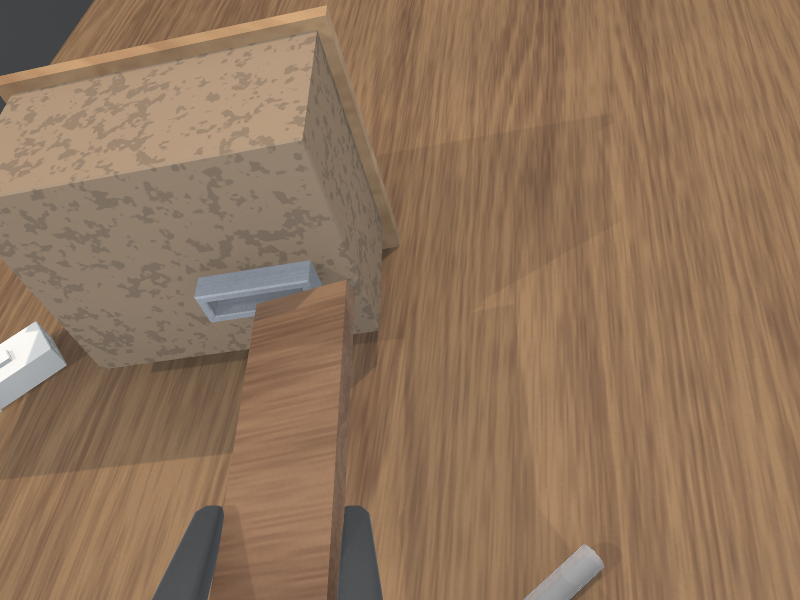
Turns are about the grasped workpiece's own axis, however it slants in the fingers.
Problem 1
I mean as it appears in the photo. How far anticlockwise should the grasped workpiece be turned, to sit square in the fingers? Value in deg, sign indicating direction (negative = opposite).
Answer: -22
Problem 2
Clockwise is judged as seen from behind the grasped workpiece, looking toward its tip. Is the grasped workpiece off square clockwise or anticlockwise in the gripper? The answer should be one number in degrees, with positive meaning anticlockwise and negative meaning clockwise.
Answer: 22
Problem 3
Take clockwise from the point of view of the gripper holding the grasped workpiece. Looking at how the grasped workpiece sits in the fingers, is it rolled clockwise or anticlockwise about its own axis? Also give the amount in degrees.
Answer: Anticlockwise, 22°
